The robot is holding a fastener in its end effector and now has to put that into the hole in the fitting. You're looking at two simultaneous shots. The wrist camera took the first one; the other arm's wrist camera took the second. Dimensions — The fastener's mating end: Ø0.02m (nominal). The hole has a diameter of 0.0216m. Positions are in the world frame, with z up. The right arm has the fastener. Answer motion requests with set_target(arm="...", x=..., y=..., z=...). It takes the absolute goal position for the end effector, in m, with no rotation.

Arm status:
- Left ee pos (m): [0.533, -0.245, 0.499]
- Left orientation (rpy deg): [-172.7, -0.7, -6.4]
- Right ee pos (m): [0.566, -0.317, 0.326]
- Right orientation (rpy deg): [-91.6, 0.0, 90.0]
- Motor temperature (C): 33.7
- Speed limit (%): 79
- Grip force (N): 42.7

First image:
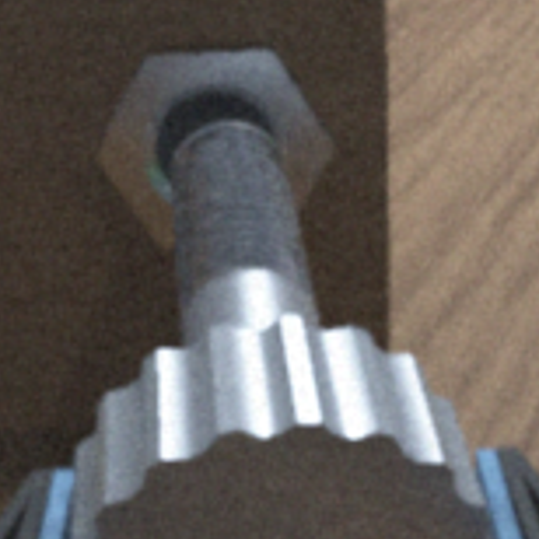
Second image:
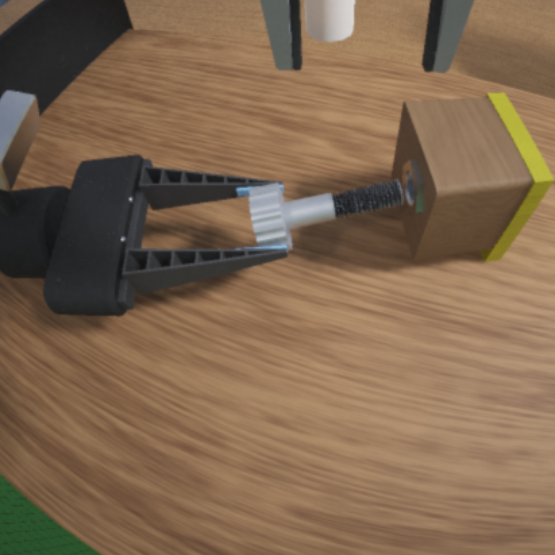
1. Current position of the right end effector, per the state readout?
[0.566, -0.317, 0.326]
